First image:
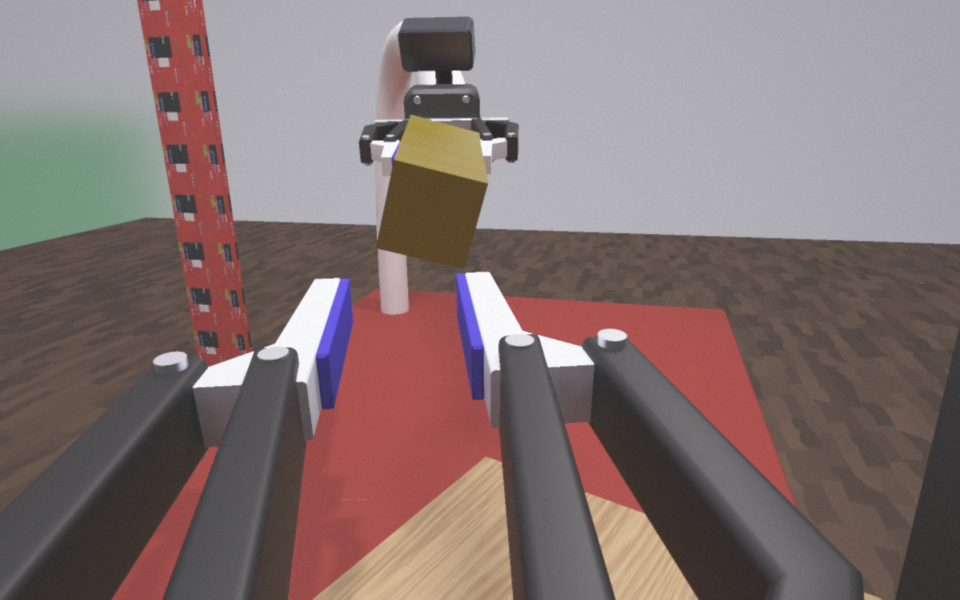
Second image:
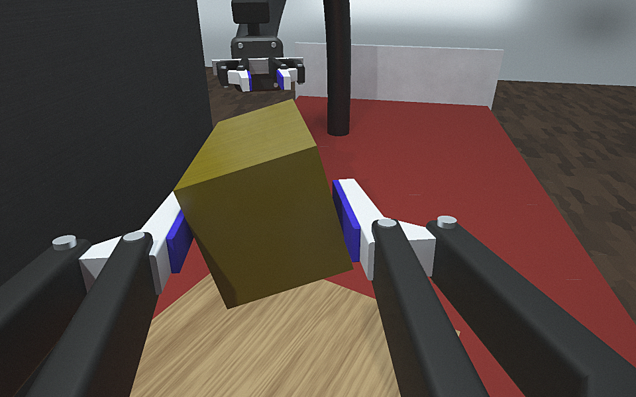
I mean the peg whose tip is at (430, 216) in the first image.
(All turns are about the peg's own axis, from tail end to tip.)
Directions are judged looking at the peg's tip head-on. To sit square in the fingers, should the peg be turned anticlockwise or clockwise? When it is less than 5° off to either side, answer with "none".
Anticlockwise
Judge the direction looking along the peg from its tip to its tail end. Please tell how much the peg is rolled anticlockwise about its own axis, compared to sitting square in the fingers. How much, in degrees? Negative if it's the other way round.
-16
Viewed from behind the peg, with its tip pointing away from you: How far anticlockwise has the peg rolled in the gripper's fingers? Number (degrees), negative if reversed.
16
